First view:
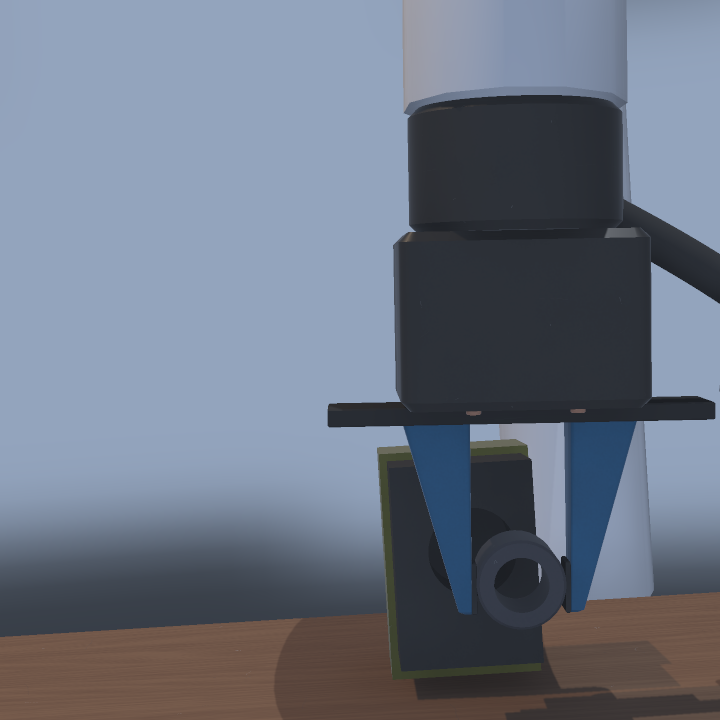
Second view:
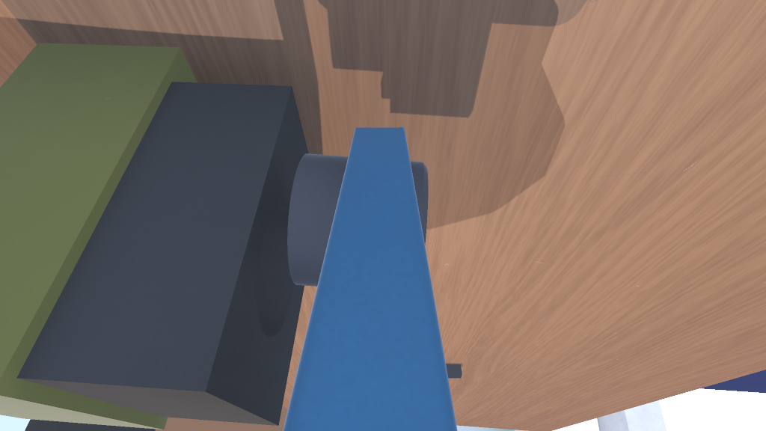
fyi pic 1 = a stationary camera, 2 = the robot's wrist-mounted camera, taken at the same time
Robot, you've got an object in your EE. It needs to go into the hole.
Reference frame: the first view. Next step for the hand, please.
Swing the object's back end 2.4° right, pivoting on its leading end. Shift the object 14.7 mm left and 6.2 mm up in the image. Then guide it straight in.
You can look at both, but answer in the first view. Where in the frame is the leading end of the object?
(515, 572)
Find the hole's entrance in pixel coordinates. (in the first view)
(472, 551)
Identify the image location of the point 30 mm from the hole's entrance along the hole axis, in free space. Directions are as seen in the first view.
(480, 564)
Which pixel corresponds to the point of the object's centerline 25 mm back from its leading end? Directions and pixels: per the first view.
(521, 584)
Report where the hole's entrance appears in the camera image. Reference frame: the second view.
(279, 271)
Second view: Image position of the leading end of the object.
(304, 219)
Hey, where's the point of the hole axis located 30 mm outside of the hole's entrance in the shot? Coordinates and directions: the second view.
(397, 278)
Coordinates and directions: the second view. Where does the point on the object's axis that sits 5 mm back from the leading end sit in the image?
(325, 220)
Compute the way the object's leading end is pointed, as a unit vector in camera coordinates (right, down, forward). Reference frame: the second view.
[-1.00, -0.07, 0.01]
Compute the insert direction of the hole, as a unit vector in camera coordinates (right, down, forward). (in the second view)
[-1.00, -0.05, 0.05]
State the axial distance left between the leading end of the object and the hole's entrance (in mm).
7.7 mm
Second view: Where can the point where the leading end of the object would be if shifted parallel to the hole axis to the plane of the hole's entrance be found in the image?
(271, 217)
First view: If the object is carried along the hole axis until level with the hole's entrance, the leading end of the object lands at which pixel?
(512, 569)
